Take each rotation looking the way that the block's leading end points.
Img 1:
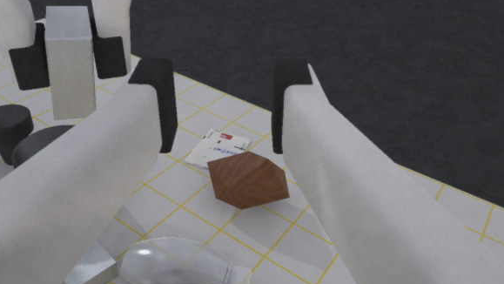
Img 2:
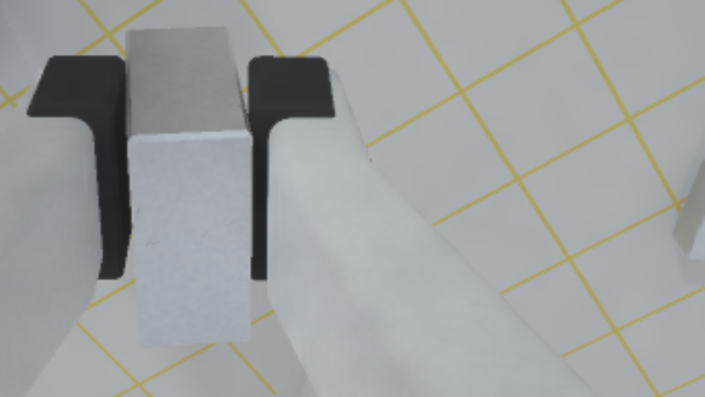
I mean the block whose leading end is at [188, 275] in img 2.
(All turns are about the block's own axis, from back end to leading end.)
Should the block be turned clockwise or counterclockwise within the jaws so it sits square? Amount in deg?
6° clockwise

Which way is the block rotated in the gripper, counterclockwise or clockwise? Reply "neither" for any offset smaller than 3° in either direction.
counterclockwise

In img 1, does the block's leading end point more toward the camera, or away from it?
toward
